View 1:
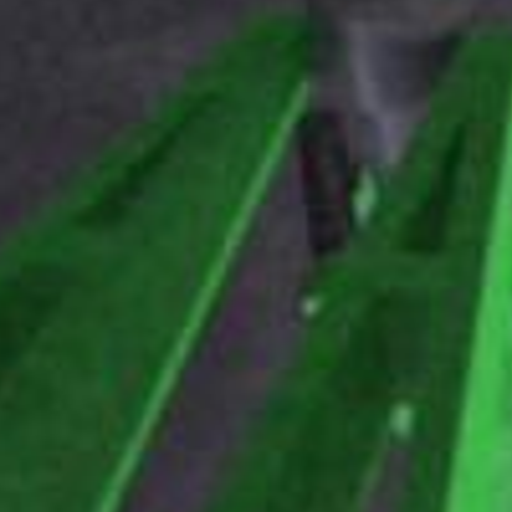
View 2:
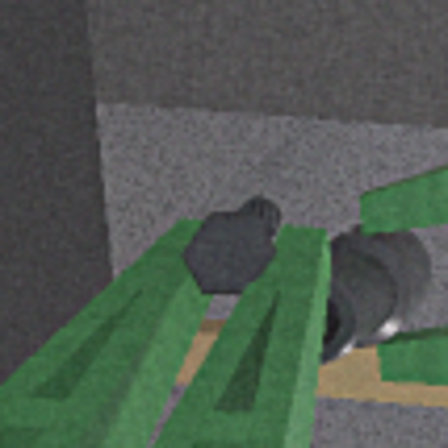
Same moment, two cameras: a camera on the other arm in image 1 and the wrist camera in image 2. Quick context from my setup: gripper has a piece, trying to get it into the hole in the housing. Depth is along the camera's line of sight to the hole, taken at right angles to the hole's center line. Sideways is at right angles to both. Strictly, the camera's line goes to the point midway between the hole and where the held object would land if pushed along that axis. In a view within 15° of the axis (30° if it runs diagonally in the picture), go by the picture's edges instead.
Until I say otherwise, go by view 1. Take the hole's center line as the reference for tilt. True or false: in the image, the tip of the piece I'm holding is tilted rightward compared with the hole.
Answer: True

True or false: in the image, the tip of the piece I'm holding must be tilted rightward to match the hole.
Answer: False

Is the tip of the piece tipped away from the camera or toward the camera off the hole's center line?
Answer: Away

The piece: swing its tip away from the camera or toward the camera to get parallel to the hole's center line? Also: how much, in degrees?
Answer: Toward, 11°

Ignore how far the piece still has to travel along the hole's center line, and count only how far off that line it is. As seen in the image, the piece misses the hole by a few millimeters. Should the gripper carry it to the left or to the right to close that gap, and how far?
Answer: To the right, 7.2 mm

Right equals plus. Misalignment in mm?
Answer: -7.2 mm

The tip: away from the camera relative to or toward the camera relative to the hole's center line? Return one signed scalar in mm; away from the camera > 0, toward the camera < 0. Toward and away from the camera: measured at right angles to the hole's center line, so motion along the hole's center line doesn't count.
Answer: 8.0
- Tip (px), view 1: (316, 123)
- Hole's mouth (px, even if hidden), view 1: (428, 171)
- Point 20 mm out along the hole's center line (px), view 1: (458, 325)
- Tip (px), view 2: (259, 218)
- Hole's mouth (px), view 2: (314, 320)
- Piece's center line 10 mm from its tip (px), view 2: (243, 237)
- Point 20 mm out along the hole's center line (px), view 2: (238, 376)
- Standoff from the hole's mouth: 0.5 mm
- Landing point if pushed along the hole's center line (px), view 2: (261, 217)
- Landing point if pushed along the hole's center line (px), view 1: (315, 119)

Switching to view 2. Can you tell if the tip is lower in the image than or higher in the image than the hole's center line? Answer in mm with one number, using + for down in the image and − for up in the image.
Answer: -10.7

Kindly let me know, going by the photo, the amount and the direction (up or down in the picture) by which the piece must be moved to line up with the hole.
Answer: Down, 10.7 mm
